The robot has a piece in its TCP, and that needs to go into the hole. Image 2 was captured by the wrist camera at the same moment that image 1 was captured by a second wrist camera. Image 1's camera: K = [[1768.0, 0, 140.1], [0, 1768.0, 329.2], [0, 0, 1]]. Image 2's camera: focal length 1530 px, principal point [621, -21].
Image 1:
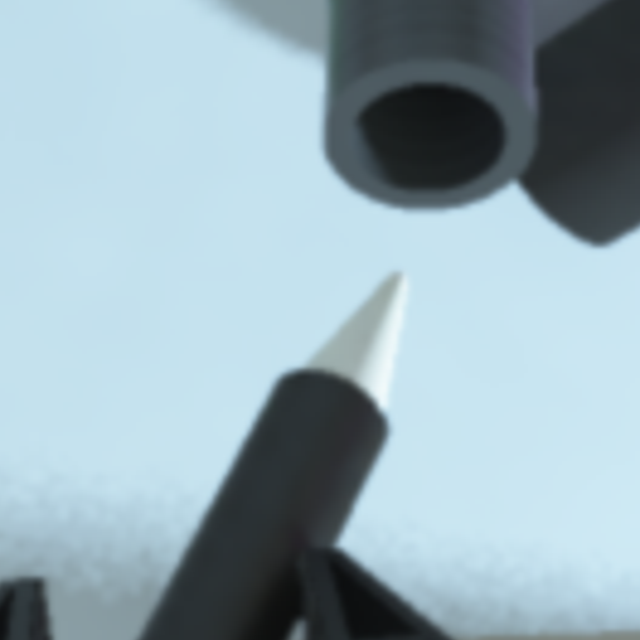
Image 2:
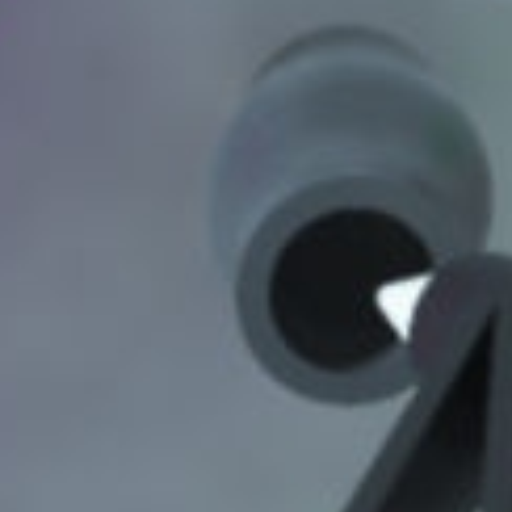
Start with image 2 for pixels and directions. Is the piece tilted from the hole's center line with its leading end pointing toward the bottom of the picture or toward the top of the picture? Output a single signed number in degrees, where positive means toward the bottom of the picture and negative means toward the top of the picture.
3

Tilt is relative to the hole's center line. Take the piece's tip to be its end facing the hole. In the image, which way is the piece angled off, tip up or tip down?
Tip down

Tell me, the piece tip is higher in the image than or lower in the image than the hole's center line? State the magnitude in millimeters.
higher, 3.0 mm

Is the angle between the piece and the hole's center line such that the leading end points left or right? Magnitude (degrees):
left, 21 deg

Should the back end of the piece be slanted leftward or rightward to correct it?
It should be slanted leftward.
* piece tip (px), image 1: [399, 276]
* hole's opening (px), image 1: [428, 139]
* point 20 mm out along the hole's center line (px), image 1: [428, 283]
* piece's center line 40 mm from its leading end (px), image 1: [233, 601]
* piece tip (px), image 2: [389, 297]
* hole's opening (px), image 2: [354, 291]
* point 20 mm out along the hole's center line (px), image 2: [356, 343]
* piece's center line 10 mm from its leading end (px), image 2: [438, 315]
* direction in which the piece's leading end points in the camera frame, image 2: [-0.52, 0.03, 0.85]
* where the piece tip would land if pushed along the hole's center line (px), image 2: [383, 259]
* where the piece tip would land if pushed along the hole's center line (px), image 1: [400, 158]

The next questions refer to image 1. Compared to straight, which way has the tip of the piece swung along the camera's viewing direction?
Toward the camera
